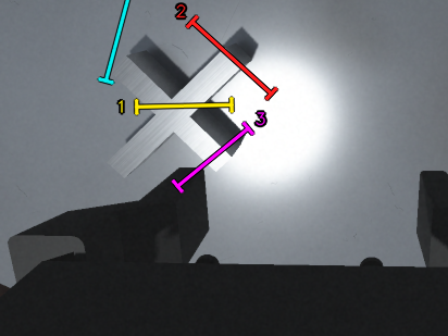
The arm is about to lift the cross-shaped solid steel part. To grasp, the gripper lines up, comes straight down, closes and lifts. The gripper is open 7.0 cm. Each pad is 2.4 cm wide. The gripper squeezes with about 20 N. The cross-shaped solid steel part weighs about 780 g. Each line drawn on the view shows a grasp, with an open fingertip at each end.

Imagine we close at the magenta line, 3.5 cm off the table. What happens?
The fingers miss it, and close on air.
